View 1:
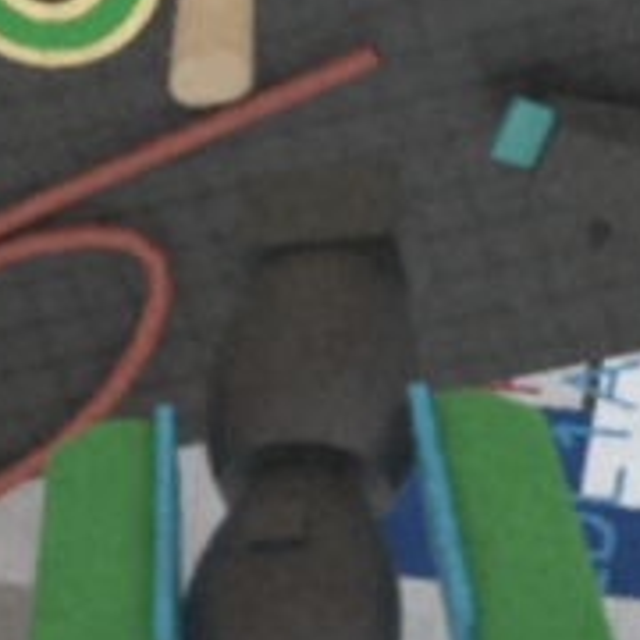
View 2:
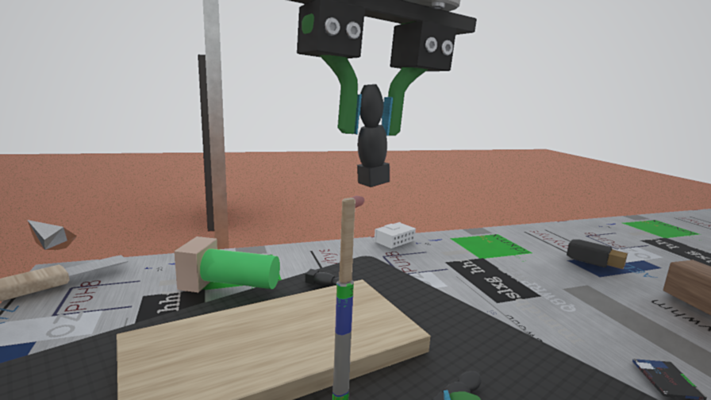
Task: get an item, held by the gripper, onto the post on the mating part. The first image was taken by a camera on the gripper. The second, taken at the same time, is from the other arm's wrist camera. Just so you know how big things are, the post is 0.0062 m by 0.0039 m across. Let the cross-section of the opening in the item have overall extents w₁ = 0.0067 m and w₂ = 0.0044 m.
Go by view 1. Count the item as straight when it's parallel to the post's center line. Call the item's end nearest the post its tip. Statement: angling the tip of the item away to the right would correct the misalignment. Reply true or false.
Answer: false
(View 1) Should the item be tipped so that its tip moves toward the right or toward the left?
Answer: Its tip should move toward the left.
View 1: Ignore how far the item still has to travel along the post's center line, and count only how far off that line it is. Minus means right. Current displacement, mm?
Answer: -9 mm
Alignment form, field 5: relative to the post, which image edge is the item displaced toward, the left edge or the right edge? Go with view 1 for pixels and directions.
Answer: Right edge
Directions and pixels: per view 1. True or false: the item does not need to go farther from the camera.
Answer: True
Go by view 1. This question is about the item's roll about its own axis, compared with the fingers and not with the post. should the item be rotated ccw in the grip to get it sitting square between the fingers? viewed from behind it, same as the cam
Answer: no
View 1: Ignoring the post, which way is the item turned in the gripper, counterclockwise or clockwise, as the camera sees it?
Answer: It's turned counterclockwise in the gripper.
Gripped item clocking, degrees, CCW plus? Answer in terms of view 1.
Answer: +9°
